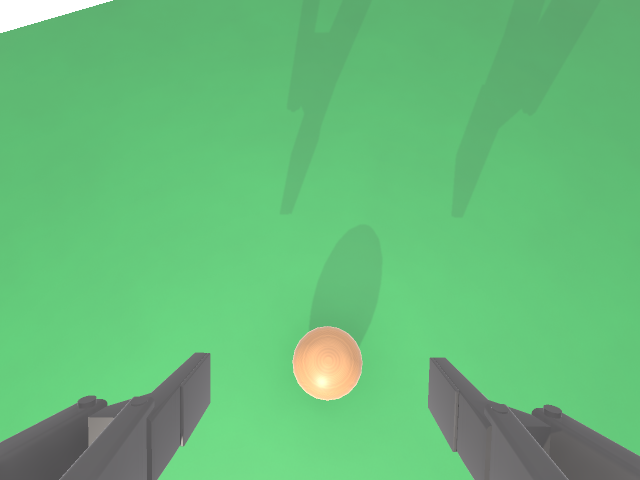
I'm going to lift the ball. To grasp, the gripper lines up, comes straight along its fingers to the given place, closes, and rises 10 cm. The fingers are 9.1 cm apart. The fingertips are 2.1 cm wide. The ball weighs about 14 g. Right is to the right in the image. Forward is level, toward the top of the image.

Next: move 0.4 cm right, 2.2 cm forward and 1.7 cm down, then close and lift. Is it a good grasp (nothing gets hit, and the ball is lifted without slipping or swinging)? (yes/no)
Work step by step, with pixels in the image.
Open fingertips: (234, 328) and (420, 331)
Their height above the table: 3.5 cm
Way in: clear.
The fingers overlap it by 0.6 cm from their tips.
They meet a corner or a slope.
That's too steep for friction to hold.
Answer: no

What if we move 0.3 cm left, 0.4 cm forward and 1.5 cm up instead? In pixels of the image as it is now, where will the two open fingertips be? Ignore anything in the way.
(193, 366) and (431, 370)

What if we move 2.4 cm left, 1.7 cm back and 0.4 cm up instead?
(139, 425) and (373, 430)

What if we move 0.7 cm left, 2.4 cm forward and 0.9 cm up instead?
(195, 316) and (411, 320)

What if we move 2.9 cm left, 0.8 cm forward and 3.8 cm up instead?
(90, 352) and (371, 358)

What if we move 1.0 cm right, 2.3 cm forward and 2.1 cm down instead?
(247, 328) and (429, 332)

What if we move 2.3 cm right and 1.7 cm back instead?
(263, 423) and (490, 428)
